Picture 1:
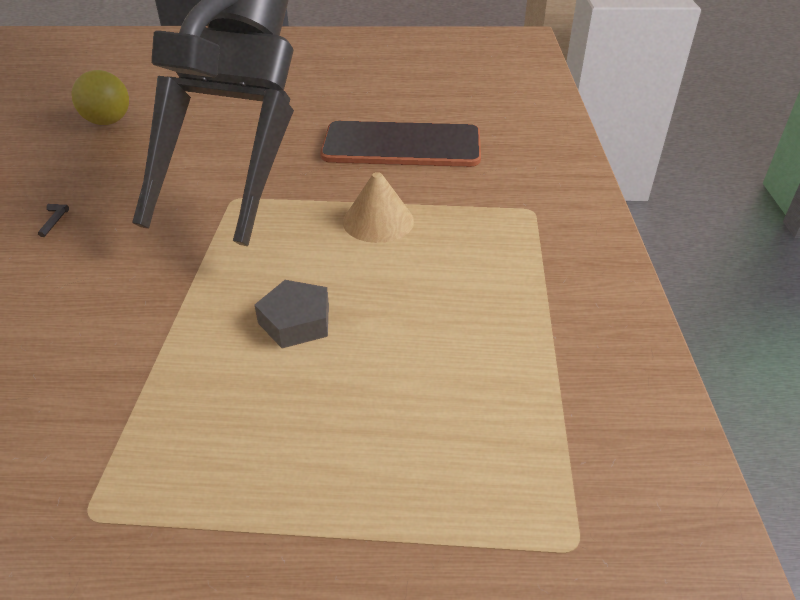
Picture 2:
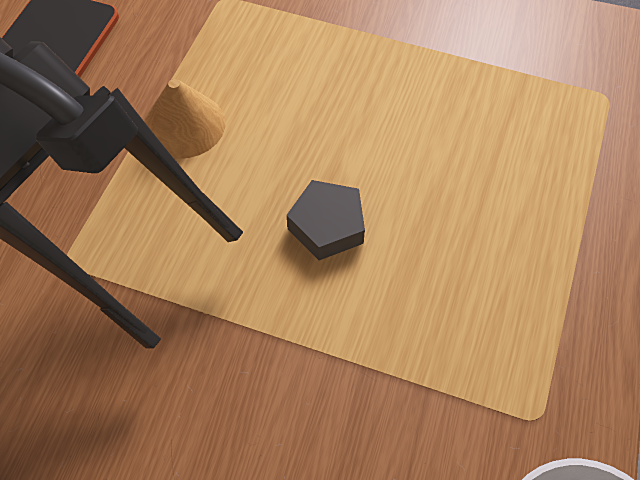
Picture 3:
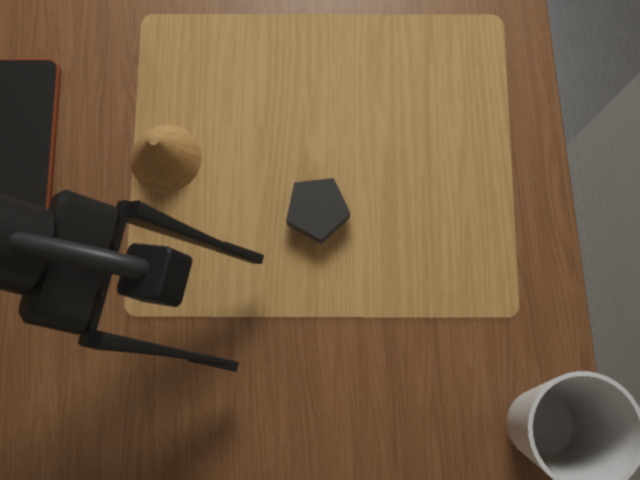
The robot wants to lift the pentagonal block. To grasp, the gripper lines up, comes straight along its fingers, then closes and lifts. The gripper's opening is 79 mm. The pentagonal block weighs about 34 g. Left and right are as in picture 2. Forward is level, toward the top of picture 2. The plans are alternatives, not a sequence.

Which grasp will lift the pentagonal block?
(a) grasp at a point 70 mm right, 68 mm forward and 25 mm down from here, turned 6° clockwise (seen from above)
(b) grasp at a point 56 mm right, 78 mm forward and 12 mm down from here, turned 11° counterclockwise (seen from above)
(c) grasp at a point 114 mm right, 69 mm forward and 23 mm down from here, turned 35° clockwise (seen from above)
(a)
